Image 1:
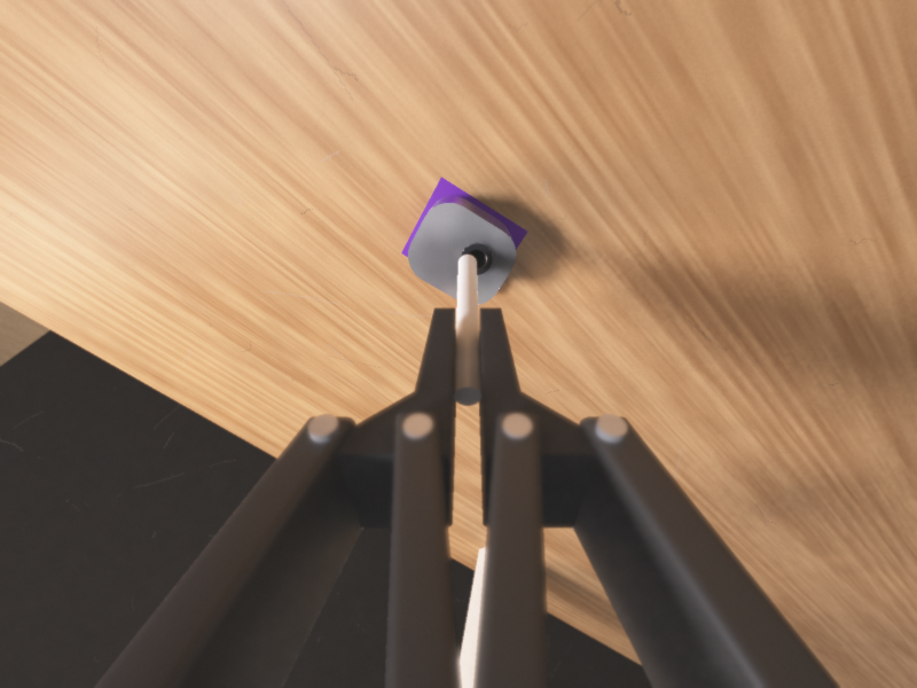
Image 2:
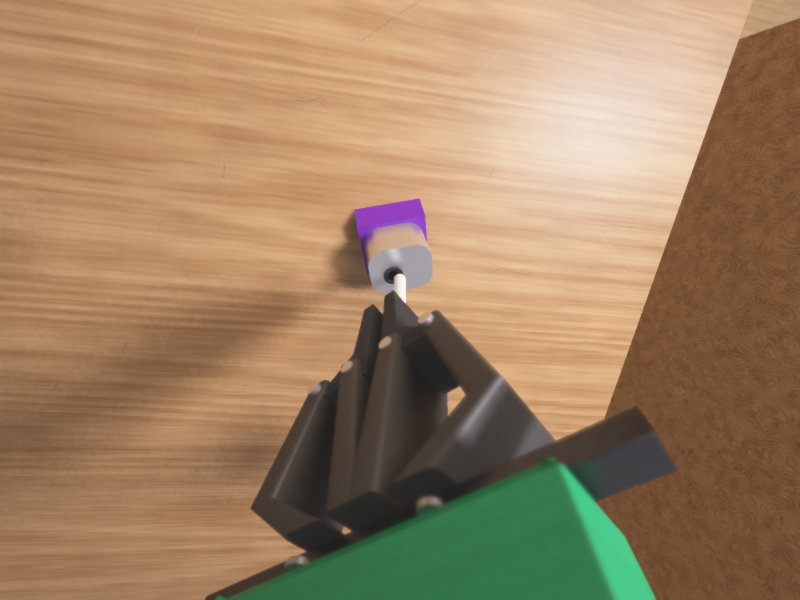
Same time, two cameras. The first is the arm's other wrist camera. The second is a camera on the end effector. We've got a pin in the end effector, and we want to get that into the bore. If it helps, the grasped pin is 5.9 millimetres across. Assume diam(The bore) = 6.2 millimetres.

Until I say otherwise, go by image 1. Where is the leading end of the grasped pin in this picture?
(467, 262)

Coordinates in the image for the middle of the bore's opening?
(476, 259)

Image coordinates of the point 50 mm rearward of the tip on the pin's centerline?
(467, 366)

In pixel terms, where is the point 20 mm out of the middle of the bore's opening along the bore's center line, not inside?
(476, 276)

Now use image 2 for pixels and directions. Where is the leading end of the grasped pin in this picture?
(399, 279)

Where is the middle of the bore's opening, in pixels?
(393, 276)

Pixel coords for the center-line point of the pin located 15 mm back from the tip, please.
(399, 293)

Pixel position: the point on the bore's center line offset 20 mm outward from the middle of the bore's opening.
(399, 301)

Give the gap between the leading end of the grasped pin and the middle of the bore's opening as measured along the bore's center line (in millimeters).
5 mm

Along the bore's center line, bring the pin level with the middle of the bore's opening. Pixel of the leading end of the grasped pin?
(398, 273)

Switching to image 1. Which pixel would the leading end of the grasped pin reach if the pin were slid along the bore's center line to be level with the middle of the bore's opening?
(467, 259)

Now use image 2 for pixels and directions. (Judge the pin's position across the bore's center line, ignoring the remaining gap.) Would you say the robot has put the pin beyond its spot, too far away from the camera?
No

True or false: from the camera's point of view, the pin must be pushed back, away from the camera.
True

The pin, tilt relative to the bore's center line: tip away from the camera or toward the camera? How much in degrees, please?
away, 12°

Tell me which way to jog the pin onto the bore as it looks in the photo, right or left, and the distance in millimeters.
Left, 3 millimeters

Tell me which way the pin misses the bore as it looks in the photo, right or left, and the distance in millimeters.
Right, 3 millimeters

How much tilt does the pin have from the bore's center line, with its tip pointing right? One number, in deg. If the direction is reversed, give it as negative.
7

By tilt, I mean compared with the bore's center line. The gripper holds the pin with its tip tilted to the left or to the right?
The tip is tilted to the right.
